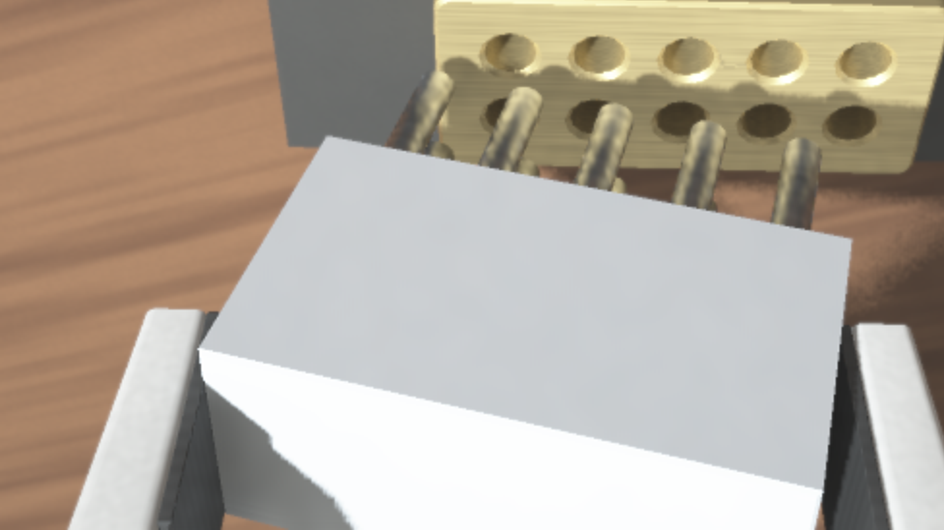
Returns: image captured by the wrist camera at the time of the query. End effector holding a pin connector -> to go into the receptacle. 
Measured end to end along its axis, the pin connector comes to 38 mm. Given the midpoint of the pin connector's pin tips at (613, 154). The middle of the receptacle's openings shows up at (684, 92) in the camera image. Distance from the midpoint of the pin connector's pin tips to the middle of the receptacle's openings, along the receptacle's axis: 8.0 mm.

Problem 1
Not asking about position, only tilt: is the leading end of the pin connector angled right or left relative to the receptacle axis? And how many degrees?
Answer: right, 13 degrees
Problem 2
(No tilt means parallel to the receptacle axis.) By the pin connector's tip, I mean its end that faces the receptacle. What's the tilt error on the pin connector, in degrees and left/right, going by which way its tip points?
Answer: 13° right
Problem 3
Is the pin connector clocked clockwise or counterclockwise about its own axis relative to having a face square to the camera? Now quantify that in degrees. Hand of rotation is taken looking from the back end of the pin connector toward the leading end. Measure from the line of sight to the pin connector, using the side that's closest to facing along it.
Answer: counterclockwise, 11 degrees
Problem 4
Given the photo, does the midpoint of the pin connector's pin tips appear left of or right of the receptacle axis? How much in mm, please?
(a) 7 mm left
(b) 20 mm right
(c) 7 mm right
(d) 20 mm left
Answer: a
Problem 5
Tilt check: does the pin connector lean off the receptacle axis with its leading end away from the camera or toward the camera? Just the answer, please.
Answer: away
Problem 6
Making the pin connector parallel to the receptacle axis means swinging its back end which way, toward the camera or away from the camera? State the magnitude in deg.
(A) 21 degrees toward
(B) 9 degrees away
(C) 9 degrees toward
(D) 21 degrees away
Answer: B
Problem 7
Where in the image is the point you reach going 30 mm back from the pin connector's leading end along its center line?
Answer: (524, 416)
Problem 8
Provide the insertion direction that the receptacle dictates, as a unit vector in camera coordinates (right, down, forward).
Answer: [0.01, -0.66, 0.75]
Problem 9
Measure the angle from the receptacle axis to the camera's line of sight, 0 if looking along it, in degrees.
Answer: 45 degrees
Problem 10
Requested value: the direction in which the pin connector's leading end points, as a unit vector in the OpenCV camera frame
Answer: [0.24, -0.54, 0.81]
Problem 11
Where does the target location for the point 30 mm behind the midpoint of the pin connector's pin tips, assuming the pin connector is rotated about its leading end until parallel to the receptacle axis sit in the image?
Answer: (623, 461)
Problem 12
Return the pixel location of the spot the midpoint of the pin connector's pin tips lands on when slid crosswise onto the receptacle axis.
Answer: (690, 156)
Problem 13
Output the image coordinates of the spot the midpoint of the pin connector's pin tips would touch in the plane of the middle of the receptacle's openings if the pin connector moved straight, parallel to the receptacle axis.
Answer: (611, 89)
